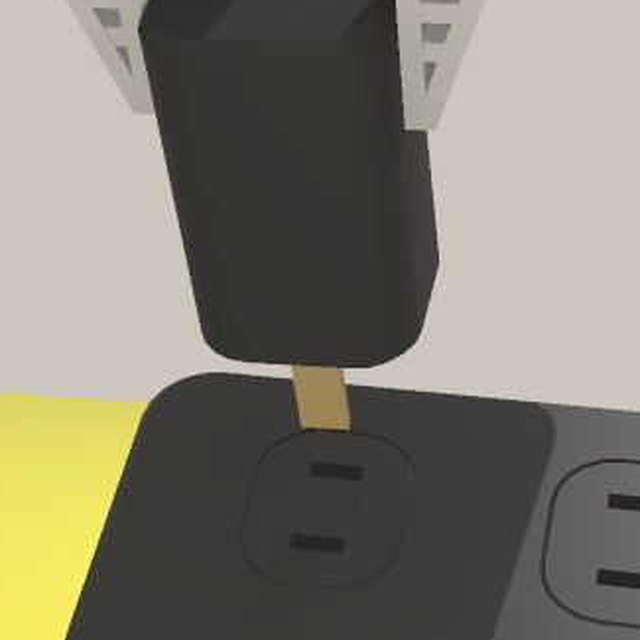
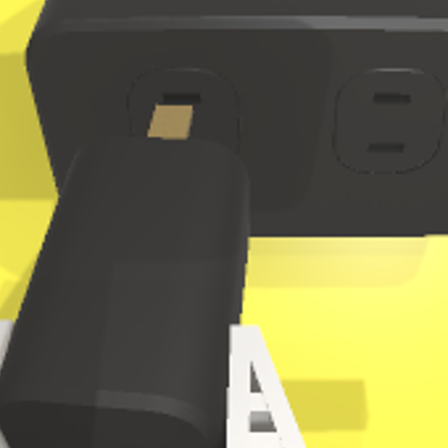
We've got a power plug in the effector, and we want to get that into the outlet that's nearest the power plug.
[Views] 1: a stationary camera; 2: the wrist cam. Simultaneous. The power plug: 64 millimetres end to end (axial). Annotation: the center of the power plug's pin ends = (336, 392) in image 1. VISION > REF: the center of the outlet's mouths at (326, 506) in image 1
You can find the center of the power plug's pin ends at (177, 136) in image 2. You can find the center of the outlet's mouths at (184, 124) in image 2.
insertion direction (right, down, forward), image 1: [0.14, 0.66, 0.74]
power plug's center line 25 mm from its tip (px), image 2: (154, 236)
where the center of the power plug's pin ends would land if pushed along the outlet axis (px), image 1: (343, 458)
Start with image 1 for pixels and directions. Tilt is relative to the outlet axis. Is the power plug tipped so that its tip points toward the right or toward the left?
Its tip points toward the right.
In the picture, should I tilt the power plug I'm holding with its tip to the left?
Yes
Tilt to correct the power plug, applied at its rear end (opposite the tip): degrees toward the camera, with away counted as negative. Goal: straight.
4°
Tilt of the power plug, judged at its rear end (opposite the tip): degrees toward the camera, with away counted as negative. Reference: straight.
-4°
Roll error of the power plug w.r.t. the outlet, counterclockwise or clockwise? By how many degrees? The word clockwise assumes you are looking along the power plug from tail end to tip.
0 degrees
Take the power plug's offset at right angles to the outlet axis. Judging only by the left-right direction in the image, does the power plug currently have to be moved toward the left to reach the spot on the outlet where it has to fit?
Yes
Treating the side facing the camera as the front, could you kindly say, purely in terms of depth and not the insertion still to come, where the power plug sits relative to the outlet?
Behind it
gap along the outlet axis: 13.5 mm
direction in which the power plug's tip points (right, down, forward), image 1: [0.17, 0.71, 0.68]
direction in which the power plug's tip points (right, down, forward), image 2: [0.05, -0.66, 0.75]
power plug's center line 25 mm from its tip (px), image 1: (313, 247)
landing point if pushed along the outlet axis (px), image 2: (184, 89)
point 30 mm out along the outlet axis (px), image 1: (308, 354)
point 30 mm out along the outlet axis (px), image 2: (170, 239)
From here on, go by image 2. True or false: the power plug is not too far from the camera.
True
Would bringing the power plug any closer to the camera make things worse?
Yes
